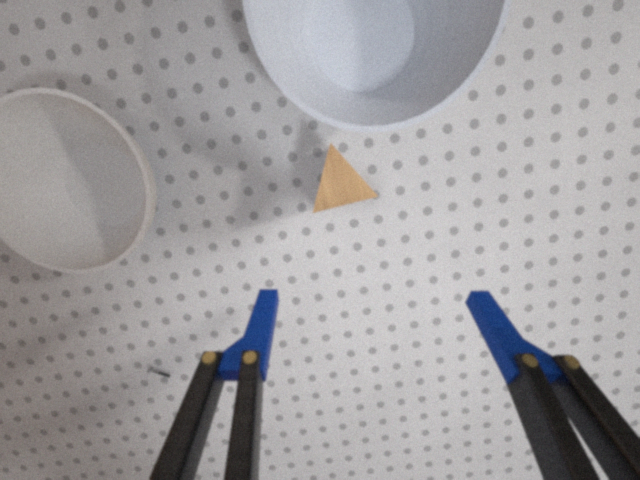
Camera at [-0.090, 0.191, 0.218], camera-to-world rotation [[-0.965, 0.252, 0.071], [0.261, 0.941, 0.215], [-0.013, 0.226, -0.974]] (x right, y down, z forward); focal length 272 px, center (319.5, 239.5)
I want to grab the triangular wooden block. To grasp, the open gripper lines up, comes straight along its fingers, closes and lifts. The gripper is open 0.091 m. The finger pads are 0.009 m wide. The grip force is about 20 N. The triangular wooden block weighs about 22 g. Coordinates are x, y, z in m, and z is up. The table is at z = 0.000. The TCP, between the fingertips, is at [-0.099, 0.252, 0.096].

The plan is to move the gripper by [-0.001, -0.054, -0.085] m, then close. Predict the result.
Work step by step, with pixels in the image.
Open fingertips: [276, 181] and [399, 181]
Their height above the table: 0.011 m
Way in: clear.
The fingers overlap it by 0.038 m from their tips.
Width at the pads: 0.041 m
Once gripped, the pads press on it head-on.
Weight: about 22 g
Center of mass: [338, 183]
The pads can hold that.
Answer: It's held firmly, and lifts cleanly.

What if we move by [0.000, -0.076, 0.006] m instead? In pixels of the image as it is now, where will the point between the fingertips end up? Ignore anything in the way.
[333, 133]

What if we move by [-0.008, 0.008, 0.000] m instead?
[392, 307]

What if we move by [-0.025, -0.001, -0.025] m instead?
[408, 264]
